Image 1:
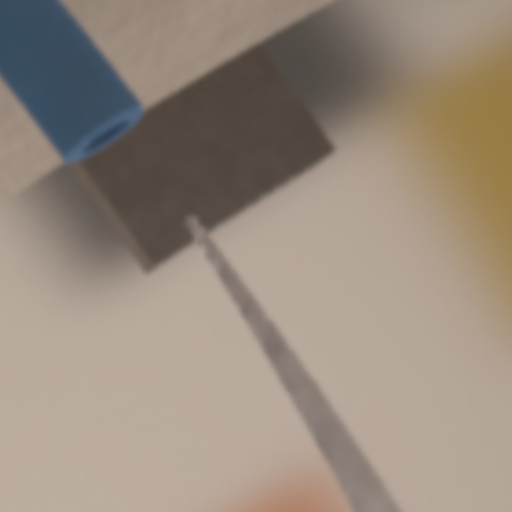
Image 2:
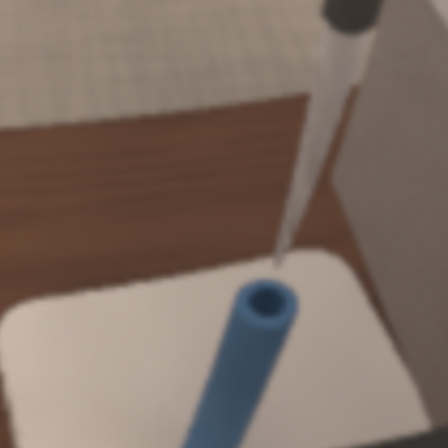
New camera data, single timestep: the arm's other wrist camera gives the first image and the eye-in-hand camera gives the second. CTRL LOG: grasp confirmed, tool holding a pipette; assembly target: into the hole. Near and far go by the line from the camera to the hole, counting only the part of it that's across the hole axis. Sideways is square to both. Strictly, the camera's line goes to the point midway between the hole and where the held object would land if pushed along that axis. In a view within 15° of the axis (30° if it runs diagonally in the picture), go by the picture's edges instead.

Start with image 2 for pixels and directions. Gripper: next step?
Move the pipette 1 mm to the right and 3 mm further from the camera. Then push it straight in.
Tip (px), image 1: [187, 216]
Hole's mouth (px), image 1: [106, 136]
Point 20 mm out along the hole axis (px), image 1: [215, 289]
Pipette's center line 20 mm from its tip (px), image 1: [294, 376]
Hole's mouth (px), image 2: [267, 302]
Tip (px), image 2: [276, 265]
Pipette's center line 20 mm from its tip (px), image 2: [306, 173]
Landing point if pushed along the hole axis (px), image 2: [259, 313]
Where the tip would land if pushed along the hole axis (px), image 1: [119, 123]
